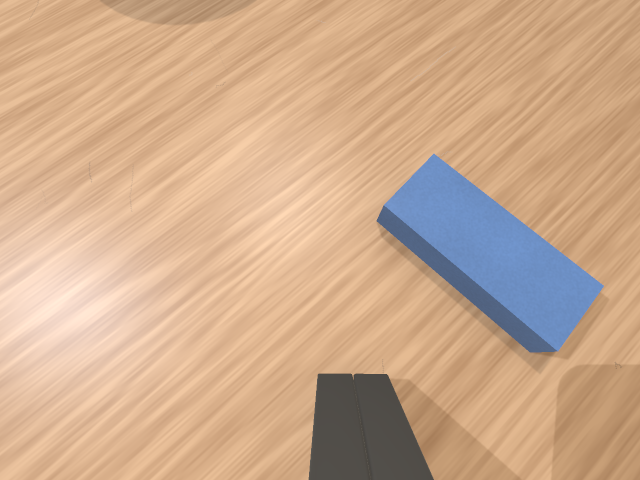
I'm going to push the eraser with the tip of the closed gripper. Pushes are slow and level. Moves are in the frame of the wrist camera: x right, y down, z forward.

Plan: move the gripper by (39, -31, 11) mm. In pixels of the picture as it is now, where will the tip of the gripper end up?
(490, 276)

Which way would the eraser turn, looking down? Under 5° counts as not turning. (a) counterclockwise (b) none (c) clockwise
a

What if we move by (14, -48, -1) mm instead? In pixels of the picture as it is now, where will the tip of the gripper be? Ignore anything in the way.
(411, 210)
